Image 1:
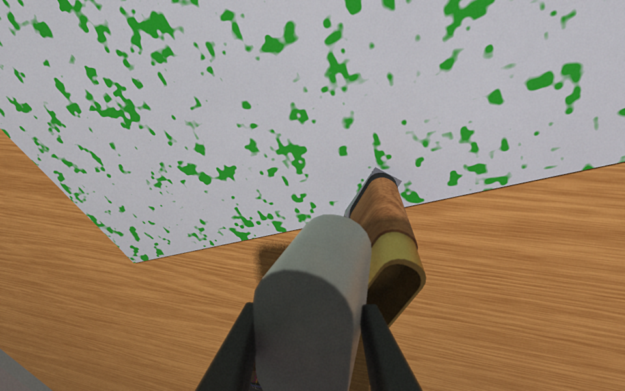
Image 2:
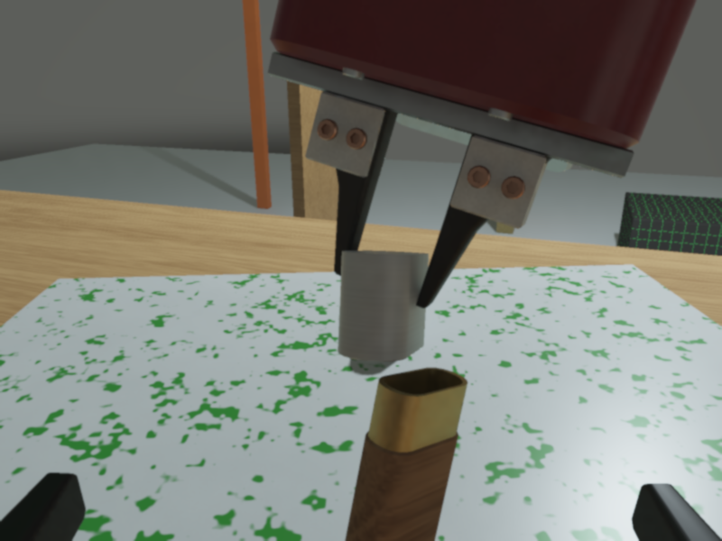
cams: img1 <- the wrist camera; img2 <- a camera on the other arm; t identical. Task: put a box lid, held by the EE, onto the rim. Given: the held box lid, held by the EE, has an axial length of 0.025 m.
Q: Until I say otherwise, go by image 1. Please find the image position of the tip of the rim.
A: (385, 298)

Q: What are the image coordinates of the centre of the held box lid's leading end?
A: (333, 273)

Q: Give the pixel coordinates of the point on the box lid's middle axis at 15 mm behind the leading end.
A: (316, 312)

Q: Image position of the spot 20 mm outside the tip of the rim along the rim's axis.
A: (393, 367)

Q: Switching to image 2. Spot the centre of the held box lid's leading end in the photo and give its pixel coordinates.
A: (382, 349)

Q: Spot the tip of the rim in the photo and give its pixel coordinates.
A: (424, 380)

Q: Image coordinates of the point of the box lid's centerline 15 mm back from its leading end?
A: (385, 291)

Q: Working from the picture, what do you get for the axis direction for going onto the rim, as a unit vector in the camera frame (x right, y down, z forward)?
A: [-0.18, 0.97, 0.18]

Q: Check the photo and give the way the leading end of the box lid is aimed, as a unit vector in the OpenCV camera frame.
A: [-0.05, 1.00, 0.06]

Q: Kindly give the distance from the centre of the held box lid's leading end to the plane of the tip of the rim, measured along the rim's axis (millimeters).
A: 2.2

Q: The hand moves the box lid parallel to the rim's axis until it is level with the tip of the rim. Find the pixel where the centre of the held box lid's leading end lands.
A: (381, 356)

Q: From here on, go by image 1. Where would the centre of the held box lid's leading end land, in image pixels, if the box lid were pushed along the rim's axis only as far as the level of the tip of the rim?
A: (333, 268)

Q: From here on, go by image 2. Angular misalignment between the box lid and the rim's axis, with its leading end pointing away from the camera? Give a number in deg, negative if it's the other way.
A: -6

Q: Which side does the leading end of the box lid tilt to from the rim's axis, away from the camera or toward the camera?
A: toward

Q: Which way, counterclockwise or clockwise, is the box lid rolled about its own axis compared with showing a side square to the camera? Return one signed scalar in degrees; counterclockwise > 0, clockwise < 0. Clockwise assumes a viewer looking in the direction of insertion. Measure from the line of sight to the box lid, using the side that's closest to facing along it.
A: -17

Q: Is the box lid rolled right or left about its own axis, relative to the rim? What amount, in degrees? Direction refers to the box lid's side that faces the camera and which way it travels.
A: 25° right

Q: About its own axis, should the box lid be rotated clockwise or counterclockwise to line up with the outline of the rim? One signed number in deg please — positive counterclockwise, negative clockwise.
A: -25

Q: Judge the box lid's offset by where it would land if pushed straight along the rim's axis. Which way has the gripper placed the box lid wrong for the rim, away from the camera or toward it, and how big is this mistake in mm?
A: Away from the camera, 10.9 mm.

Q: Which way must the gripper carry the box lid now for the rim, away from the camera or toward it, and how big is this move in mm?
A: Toward the camera, 10.9 mm.

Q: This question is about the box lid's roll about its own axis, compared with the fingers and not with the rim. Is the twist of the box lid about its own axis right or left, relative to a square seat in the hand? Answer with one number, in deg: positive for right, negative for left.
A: -1

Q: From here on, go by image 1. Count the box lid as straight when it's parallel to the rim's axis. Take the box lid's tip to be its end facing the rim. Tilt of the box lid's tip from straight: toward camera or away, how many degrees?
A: Away, 5°

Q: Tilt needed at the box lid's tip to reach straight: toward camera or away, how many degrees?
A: Toward, 5°
